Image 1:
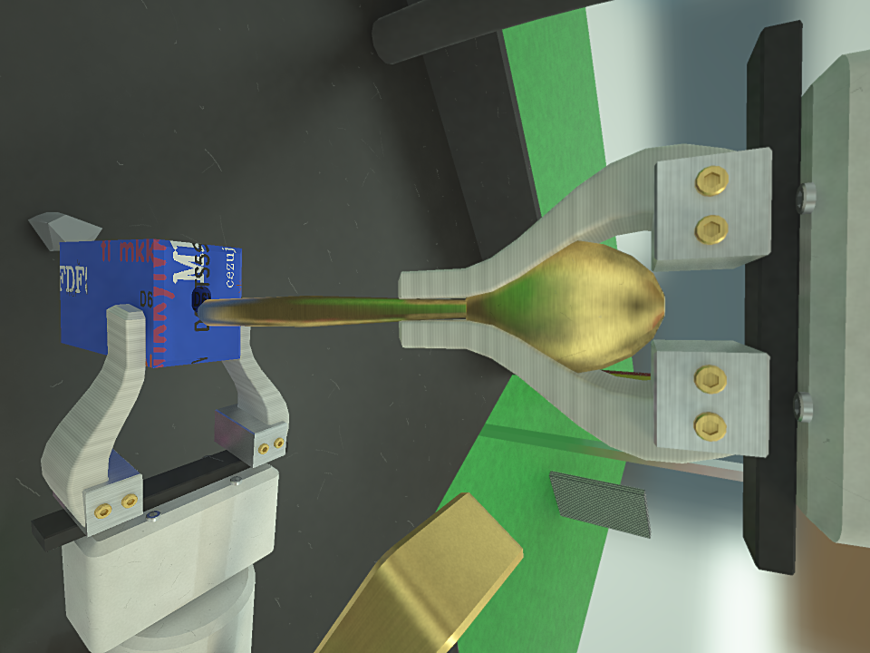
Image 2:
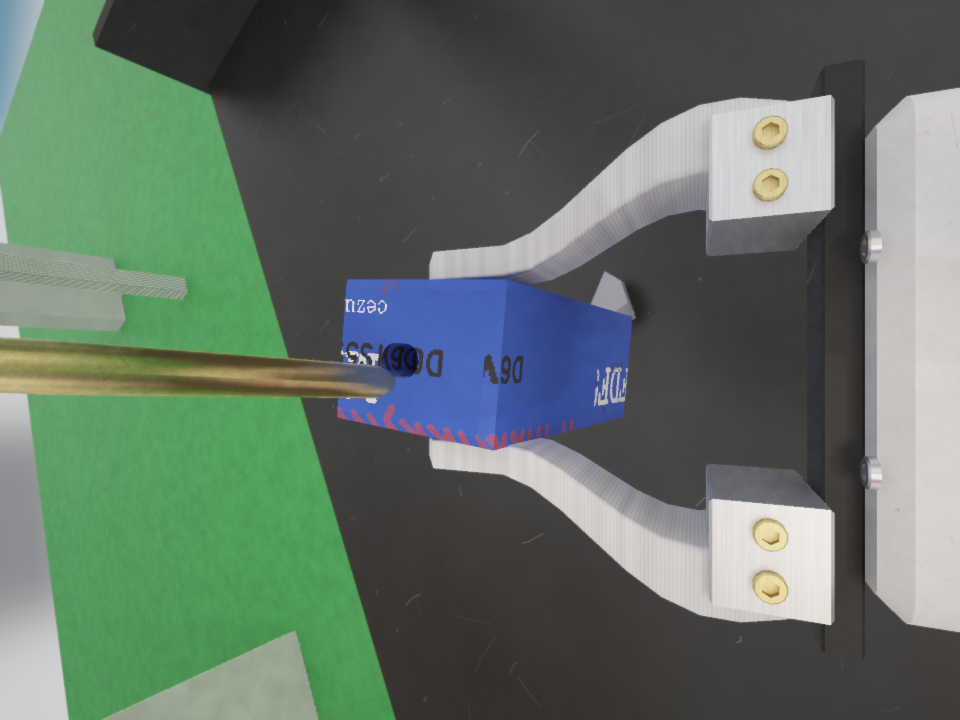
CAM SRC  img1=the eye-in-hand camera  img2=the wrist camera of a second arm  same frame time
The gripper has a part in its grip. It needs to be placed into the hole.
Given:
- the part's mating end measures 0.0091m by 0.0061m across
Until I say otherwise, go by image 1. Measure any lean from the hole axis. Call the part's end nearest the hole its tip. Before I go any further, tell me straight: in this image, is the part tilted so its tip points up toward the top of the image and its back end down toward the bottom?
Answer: No
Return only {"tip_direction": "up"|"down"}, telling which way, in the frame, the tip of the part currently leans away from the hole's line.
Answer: {"tip_direction": "down"}
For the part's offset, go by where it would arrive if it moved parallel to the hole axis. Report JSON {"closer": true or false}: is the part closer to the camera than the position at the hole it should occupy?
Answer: {"closer": true}
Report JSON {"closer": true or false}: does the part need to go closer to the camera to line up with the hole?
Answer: {"closer": false}
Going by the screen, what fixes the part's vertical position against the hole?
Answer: Bring it higher
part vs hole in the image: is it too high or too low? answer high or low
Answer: low
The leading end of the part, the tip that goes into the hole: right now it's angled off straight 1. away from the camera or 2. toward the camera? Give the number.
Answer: 2
